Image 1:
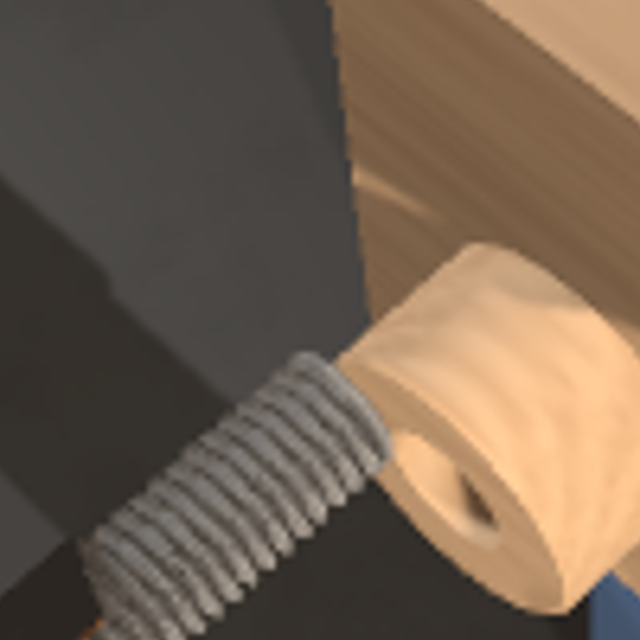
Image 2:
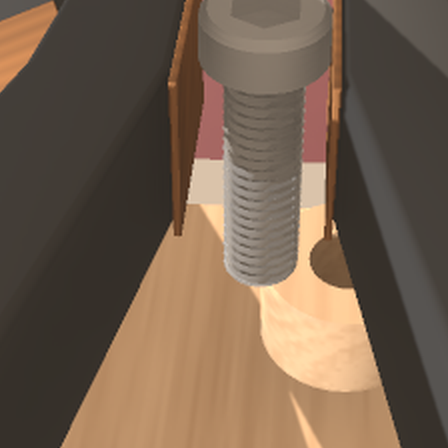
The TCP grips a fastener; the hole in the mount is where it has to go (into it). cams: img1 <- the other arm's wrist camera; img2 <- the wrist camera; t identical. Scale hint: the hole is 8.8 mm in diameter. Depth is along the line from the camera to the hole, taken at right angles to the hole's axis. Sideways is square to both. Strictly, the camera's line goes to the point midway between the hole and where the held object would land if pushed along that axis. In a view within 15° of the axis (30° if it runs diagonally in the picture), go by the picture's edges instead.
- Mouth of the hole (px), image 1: [445, 490]
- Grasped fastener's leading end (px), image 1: [347, 405]
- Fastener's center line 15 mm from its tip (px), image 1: [140, 587]
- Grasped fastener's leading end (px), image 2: [261, 261]
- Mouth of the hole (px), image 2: [349, 259]
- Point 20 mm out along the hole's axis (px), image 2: [360, 118]
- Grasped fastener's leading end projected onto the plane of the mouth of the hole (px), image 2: [260, 282]
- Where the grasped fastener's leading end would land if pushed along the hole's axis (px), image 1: [389, 368]

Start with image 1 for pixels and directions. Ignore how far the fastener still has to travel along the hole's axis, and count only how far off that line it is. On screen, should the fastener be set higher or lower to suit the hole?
lower

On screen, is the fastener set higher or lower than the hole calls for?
higher

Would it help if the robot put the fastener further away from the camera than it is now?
Yes

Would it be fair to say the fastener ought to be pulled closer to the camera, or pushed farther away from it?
pushed

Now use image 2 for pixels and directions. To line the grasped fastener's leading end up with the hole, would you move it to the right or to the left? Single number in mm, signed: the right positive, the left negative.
9.5

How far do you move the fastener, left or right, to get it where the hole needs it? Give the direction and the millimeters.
9.5 mm right
